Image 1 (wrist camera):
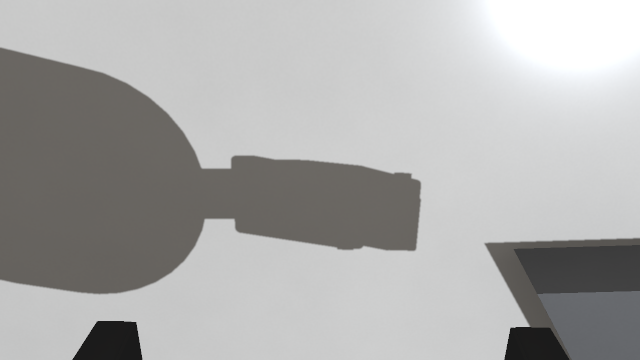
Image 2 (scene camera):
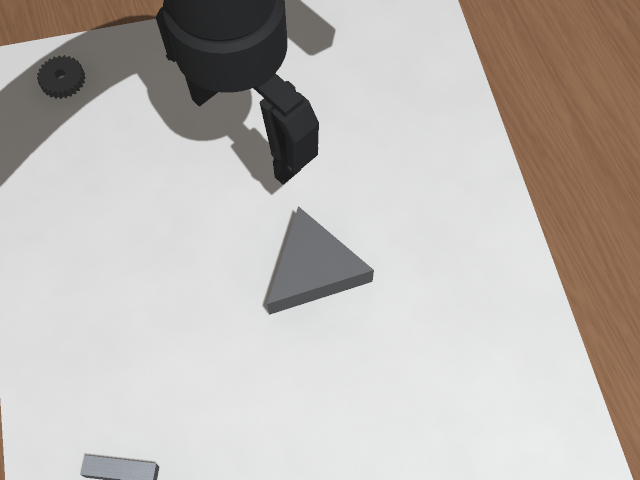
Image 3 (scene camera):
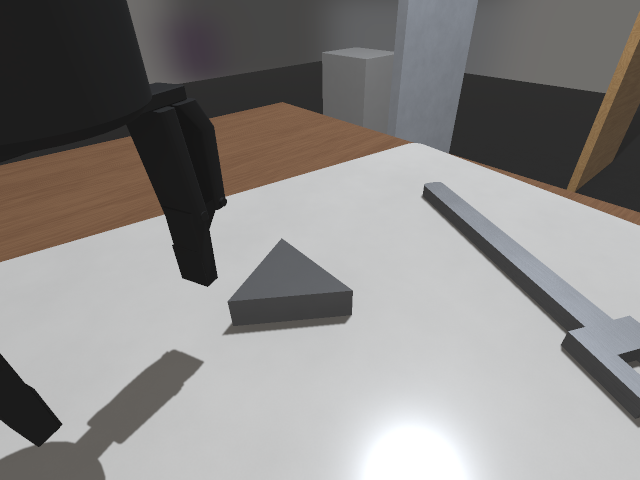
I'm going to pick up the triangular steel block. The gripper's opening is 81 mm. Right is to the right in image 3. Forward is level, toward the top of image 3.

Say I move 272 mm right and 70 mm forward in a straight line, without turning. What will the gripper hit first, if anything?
Nothing
